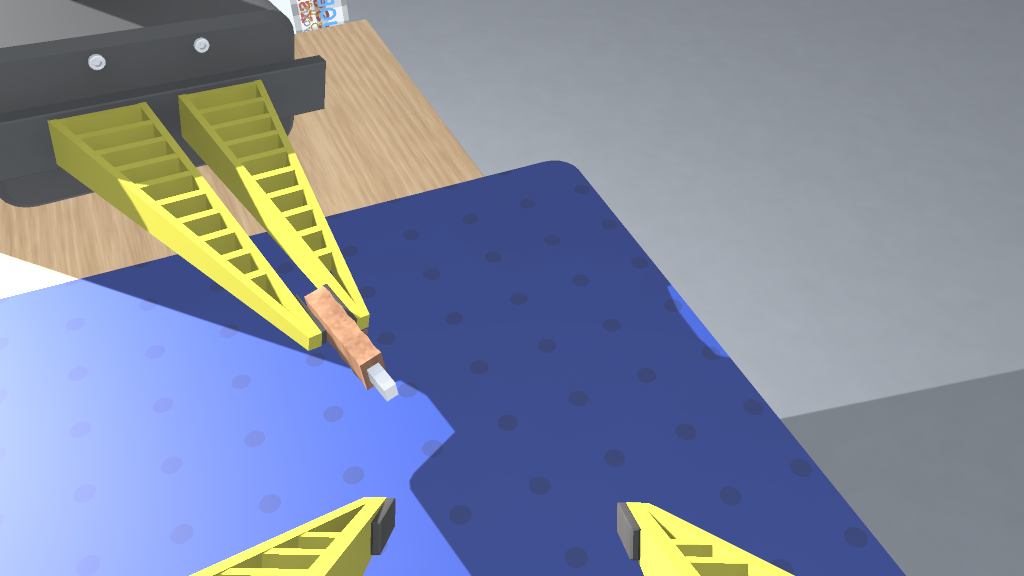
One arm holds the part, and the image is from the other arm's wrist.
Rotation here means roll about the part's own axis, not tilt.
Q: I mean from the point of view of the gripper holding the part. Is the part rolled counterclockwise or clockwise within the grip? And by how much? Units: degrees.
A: 15 degrees clockwise
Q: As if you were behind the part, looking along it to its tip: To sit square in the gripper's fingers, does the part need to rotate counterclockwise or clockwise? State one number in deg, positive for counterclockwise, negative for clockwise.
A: 15
